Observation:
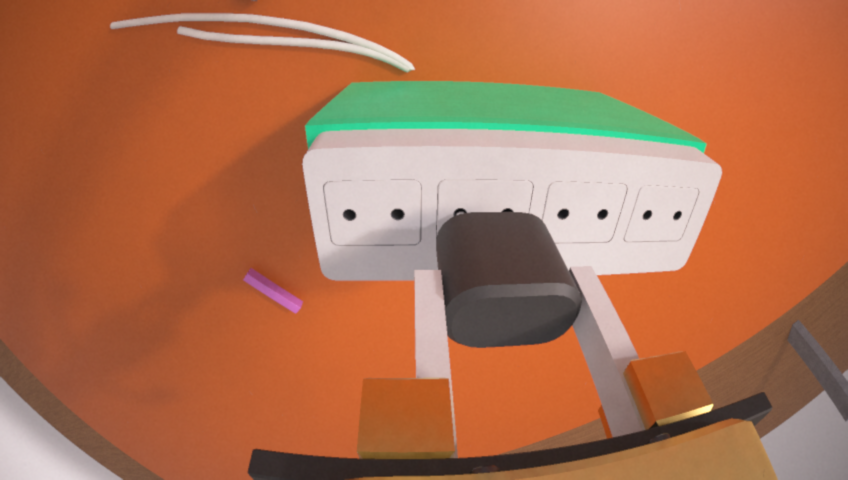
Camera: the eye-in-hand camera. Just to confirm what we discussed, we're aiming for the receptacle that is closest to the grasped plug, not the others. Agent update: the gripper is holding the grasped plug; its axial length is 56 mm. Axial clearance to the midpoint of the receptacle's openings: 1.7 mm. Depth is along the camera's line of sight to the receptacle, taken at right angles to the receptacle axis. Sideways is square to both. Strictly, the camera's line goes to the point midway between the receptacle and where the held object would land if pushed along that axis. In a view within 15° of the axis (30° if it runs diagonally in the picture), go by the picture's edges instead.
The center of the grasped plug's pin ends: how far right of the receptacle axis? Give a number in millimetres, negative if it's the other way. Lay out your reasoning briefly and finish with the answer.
Tip at (484, 216), receptacle at (484, 213)
Gap along the axis ≈ 1.7 mm
Pushed straight in, it lands at (484, 214)
Its miss has a component of 0.0 px right
Scale that way ≈ 2.52 px/mm
Offset = 0.0 / 2.52 = 0.0 mm
So: 0.0
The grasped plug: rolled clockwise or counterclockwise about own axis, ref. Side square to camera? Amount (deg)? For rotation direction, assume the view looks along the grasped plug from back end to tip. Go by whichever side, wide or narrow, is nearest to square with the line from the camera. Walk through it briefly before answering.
Across its tip, its midline runs from (455, 216) to (513, 216)
Square to the camera, that would run from (456, 225) to (512, 207)
So it's rolled about 20° clockwise
So: 20° clockwise
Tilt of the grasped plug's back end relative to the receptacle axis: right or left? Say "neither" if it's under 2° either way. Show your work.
Tip at (484, 216)
50 mm back along its center line: (511, 308)
If it were straight, that would be at (511, 308)
The difference has a component of 0.0 px left
At about 3.46 px/mm, that's 0.0 / 3.46 = 0.0 mm
Its back end leans asin(0.0 / 50) = 0° that way
So: neither
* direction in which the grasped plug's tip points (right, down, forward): [-0.01, -0.57, 0.82]
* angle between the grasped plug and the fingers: 0°
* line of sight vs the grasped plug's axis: 34°
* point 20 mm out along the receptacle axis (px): (493, 243)
